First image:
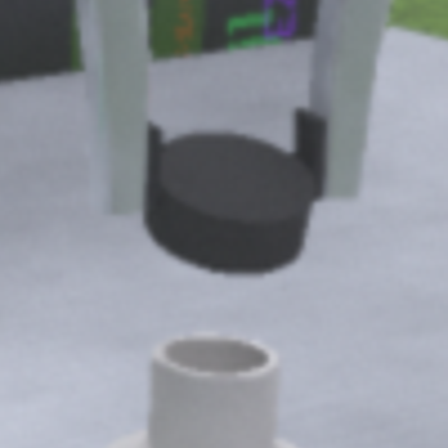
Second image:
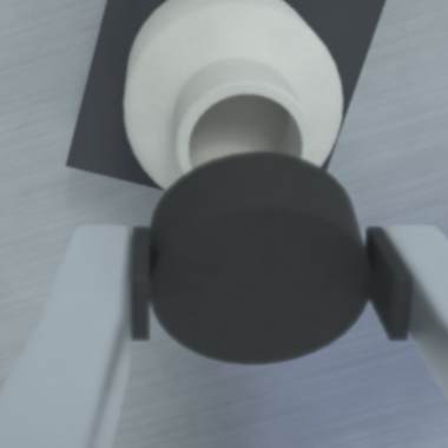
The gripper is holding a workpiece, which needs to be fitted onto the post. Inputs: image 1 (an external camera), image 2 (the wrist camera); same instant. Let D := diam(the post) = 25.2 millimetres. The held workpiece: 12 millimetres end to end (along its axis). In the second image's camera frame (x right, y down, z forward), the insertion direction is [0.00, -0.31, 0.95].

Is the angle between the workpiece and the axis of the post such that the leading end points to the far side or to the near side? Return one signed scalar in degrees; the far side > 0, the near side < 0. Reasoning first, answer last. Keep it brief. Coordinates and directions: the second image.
Leading end at (252, 232)
10 mm back along its center line: (258, 279)
If it were straight, that would be at (259, 261)
The difference has a component of 18.5 px to the far side
At about 6.34 px/mm, that's 18.5 / 6.34 = 2.9 mm
Its rear end leans asin(2.9 / 10) = 17° that way, so its leading end points to the near side
Answer: -17
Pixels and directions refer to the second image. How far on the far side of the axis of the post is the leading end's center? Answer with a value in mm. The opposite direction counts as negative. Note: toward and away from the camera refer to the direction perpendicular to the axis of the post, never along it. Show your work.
The second image: leading end at (252, 232), post at (245, 148)
The first image: leading end at (223, 229), post at (215, 355)
Let g be the gap along the axis, d the offset away from the second image's camera, and s the offset to the right in the second image
s ≈ -2.8 mm
In the second image it looks 12.4 mm out along the axis: 0.34 g + 0.94 d + 0.02 s = 12.4
In the first image it looks 24.1 mm out along the axis: 0.94 g - 0.25 d + 0.22 s = 24.1
Solving: g = 27.2 mm, d = 3.4 mm
Answer: 3.4
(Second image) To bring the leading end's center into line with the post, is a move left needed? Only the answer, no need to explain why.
No
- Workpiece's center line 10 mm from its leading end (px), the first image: (231, 186)
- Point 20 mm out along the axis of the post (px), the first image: (220, 257)
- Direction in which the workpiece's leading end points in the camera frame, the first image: [-0.09, 0.86, 0.50]
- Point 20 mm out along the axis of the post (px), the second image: (258, 189)
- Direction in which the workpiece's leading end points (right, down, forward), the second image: [0.00, -0.58, 0.81]
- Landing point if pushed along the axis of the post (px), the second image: (235, 169)
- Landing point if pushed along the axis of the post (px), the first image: (216, 362)
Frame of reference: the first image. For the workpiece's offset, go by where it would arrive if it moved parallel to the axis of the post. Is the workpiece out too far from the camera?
No
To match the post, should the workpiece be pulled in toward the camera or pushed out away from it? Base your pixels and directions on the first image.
Pushed out
